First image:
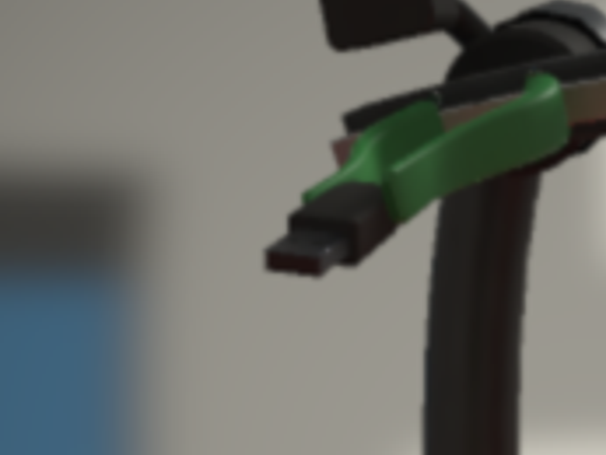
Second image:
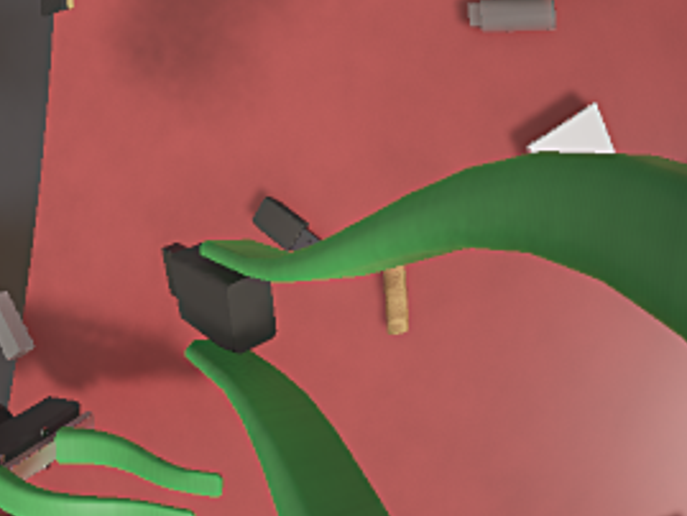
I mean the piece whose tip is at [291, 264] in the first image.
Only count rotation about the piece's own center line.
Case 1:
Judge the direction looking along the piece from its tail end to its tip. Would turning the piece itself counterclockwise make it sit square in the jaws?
no

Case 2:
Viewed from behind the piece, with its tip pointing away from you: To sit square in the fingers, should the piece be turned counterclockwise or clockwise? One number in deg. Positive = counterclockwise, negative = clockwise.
-19

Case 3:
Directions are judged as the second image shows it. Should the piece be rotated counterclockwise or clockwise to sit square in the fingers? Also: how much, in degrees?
clockwise, 19°
